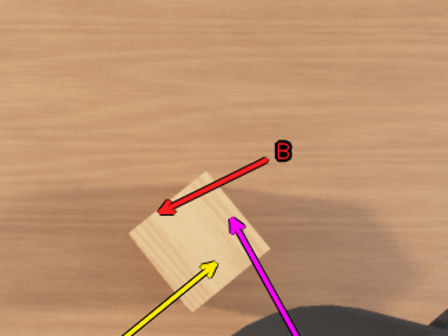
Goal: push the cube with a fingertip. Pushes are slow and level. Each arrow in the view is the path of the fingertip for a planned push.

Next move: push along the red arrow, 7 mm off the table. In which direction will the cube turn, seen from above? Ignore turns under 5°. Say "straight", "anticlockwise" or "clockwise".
anticlockwise
